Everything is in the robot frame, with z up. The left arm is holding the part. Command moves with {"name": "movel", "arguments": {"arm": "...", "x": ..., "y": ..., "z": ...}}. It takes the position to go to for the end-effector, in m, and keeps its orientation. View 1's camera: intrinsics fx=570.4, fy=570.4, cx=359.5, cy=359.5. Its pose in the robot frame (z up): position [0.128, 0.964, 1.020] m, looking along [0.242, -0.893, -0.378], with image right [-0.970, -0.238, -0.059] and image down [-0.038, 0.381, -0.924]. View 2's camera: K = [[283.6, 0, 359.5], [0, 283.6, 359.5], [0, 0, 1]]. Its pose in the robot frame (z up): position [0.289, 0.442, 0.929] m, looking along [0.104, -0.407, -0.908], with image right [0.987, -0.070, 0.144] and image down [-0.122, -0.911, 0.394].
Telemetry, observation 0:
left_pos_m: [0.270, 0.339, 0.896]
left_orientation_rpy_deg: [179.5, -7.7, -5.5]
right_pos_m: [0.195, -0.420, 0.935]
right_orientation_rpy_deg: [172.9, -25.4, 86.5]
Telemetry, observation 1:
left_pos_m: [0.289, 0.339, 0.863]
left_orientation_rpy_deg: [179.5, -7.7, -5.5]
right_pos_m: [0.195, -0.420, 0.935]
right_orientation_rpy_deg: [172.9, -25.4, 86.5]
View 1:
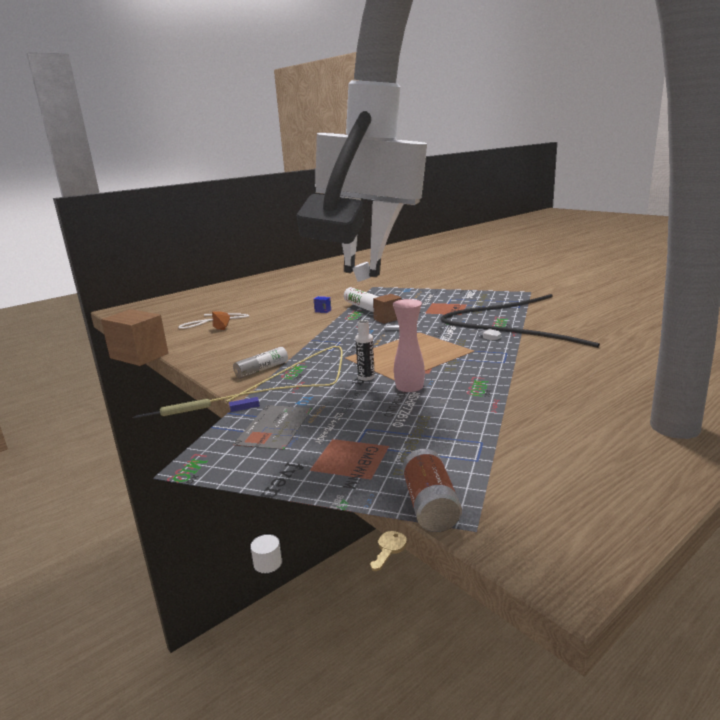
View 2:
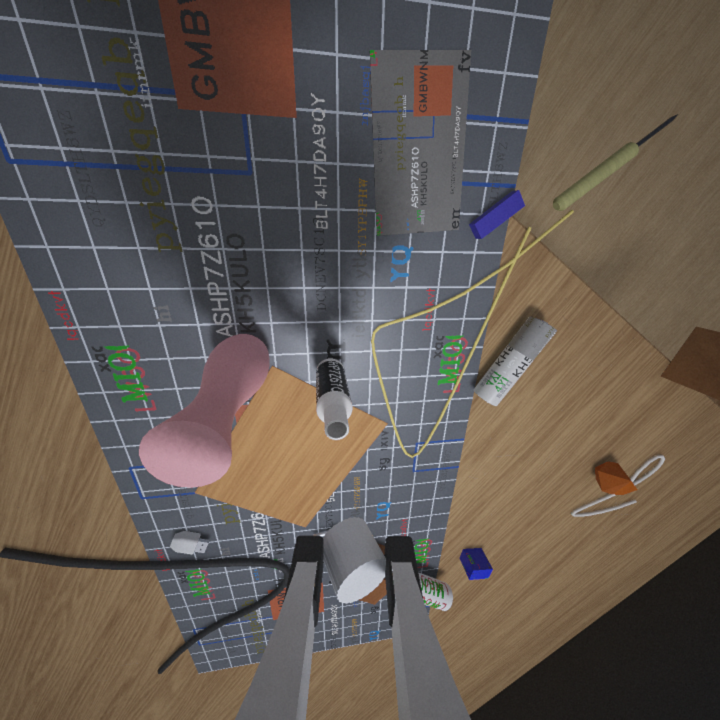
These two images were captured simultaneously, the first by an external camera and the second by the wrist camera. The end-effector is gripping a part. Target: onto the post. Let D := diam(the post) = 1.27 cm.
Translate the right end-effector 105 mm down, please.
{"name": "movel", "arguments": {"arm": "right", "x": 0.195, "y": -0.420, "z": 0.830}}

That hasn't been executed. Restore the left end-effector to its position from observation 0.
{"name": "movel", "arguments": {"arm": "left", "x": 0.270, "y": 0.339, "z": 0.896}}
